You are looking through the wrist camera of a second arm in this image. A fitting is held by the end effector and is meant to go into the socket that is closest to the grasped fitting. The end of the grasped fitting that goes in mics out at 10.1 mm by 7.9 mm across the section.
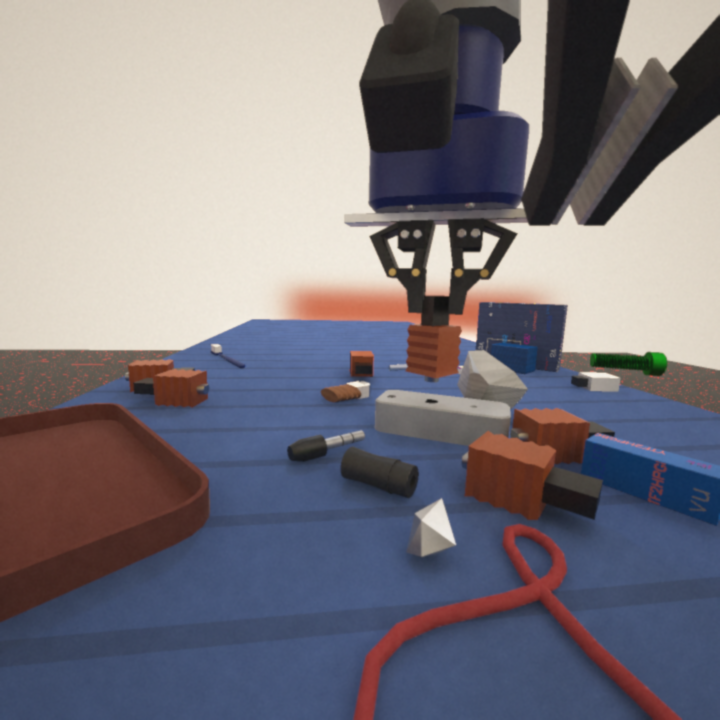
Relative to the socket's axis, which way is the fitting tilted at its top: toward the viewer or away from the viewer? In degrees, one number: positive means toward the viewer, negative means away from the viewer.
0.0
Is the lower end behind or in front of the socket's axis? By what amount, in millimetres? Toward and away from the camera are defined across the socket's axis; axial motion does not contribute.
Can't tell exactly from this view: somewhere between 5 mm in front and 6 mm behind. A closer look or another angle would help.
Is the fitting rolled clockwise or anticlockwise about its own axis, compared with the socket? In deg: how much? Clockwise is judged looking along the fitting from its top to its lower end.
Unclear from this view: probably between 44.0° clockwise and 12.0° clockwise. A closer look or another angle would help.
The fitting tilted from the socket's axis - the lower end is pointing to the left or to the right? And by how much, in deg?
0.0°
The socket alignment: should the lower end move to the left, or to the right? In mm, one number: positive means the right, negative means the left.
0
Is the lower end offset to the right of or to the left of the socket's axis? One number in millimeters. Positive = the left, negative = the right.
0
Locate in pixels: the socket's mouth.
(430, 401)
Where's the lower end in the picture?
(431, 380)
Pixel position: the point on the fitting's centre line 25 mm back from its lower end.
(433, 344)
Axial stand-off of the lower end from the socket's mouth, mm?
15 mm
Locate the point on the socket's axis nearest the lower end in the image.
(431, 380)
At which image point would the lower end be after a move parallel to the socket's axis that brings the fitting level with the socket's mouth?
(430, 401)
